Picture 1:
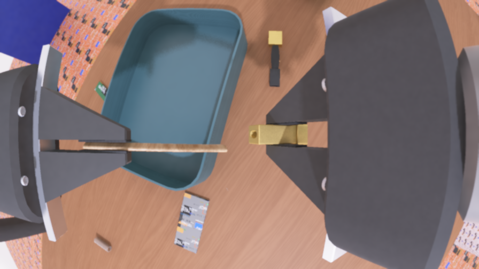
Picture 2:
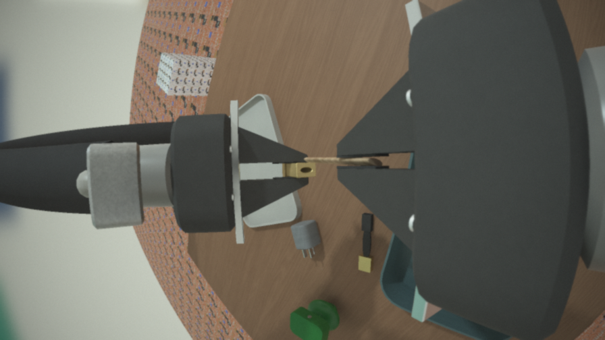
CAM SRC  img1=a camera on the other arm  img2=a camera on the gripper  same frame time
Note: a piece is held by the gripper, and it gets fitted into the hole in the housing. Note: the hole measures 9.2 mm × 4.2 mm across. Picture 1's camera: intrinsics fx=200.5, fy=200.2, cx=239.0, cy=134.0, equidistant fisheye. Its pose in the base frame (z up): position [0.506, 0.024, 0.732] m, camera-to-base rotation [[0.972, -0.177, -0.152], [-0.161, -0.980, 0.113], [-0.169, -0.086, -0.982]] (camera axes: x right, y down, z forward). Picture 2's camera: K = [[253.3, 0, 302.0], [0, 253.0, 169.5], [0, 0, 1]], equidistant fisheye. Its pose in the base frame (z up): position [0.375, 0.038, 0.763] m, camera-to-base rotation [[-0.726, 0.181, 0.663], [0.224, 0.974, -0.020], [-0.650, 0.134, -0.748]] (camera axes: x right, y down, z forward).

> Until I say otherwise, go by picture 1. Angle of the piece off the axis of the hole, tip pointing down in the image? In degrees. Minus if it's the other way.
+1
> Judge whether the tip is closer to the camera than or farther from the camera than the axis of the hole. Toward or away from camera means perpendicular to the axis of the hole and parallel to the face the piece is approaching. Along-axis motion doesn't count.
Closer
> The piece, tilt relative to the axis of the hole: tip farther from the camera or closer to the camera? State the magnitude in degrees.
Farther, 1°
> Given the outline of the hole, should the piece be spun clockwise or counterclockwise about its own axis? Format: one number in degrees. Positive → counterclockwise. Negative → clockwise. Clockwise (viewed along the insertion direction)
+15
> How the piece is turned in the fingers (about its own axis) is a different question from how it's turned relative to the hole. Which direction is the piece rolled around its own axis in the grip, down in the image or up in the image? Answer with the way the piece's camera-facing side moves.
Down
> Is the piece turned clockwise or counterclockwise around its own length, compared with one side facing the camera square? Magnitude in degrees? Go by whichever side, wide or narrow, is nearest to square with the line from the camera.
Hard to tell from this view: somewhere between 44° clockwise and 13° clockwise. I'd look again from closer, or from another side.
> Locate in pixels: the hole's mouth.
(253, 134)
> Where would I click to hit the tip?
(225, 148)
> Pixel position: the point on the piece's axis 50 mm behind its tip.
(126, 146)
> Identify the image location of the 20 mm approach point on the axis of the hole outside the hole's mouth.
(218, 134)
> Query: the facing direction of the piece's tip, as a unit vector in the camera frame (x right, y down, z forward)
[0.94, 0.03, 0.33]
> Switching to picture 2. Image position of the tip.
(309, 160)
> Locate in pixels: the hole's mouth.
(306, 170)
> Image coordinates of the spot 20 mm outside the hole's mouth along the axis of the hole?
(317, 170)
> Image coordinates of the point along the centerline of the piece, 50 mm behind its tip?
(347, 161)
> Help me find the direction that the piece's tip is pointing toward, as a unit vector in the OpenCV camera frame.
[-0.35, -0.05, 0.94]
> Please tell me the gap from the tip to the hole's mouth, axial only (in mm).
17.3 mm
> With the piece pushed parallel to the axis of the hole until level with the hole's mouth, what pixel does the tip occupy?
(300, 160)
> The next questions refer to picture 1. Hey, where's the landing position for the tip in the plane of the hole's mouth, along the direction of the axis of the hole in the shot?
(256, 147)
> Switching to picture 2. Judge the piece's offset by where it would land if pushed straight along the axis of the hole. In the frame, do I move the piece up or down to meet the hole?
down
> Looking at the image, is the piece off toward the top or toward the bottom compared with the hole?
It's off toward the top of the image.
